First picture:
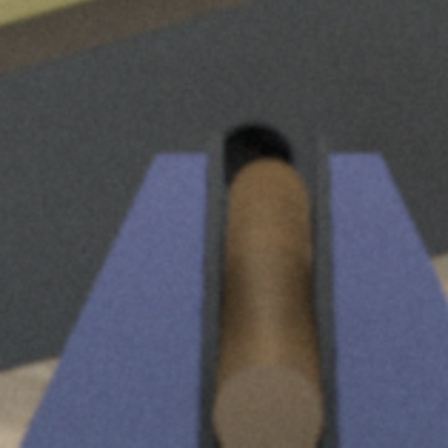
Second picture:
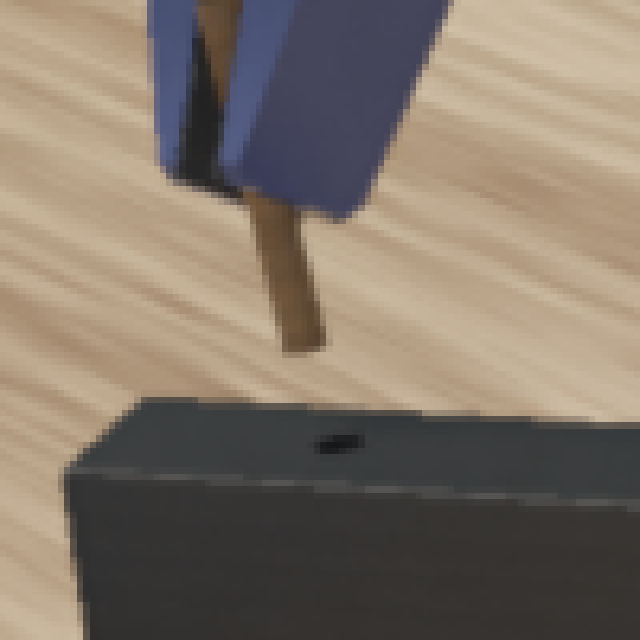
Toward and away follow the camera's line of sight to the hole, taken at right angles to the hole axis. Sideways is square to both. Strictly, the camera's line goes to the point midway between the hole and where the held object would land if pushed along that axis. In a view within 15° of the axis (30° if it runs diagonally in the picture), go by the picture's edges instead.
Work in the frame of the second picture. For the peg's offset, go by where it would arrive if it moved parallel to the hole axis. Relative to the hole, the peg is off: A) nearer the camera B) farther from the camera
B
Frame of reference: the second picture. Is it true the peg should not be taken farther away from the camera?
Yes
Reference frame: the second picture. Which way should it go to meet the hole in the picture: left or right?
Right
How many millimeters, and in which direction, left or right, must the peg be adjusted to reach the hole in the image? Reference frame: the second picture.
2 mm, right
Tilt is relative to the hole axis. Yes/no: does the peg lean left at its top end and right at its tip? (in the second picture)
yes
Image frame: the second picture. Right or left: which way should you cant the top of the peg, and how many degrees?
Right, 6 degrees
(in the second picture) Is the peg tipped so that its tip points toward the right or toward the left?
Its tip points toward the right.
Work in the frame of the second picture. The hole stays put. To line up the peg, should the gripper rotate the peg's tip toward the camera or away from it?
Rotate the tip 6° away from the camera.
